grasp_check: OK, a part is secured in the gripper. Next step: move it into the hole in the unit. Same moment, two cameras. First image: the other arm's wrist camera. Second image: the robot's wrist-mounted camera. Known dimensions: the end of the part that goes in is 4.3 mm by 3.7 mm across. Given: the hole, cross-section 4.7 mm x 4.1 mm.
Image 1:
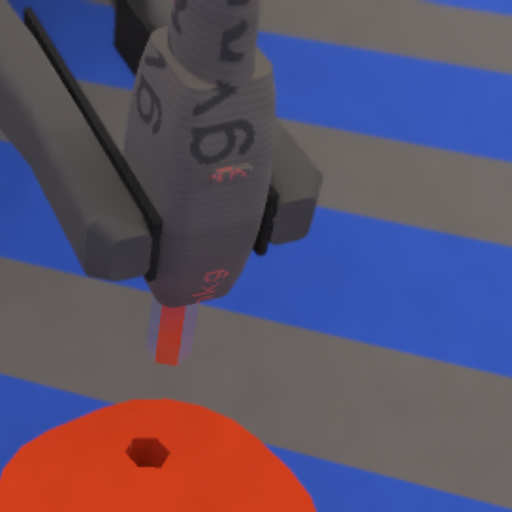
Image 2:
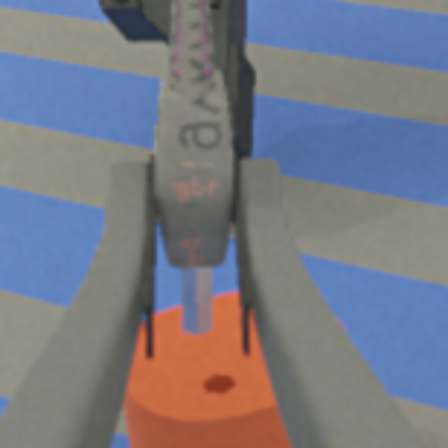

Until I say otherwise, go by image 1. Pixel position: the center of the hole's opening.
[147, 452]
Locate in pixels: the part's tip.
[168, 351]
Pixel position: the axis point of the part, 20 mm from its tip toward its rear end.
[191, 186]
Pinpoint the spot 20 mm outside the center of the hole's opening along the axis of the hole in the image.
[183, 306]
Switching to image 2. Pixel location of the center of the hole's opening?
[219, 383]
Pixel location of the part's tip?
[197, 326]
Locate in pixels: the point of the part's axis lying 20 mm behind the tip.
[194, 180]
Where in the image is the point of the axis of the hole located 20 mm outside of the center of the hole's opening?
[202, 248]
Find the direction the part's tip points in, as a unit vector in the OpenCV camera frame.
[0.00, 0.93, 0.36]
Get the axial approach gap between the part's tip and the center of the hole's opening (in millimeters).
11.0
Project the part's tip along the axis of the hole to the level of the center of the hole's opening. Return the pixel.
[207, 400]
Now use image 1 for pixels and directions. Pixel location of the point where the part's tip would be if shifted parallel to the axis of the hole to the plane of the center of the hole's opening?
[150, 426]
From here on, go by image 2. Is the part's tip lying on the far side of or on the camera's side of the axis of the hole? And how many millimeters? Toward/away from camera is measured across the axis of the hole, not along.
3.3 mm to the camera's side
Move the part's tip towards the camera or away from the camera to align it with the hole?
Away
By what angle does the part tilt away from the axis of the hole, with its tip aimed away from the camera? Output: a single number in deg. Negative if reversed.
-1
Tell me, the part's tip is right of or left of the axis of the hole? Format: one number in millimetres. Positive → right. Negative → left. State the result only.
-1.8
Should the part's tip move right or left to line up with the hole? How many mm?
1.8 mm right
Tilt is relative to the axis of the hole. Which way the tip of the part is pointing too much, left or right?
It points too much to the left.
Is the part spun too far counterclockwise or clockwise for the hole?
Clockwise
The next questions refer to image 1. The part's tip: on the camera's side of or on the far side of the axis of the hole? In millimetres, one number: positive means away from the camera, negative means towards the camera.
3.7
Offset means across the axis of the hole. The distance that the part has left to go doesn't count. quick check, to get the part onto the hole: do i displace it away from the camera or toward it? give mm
toward the camera, 3.7 mm
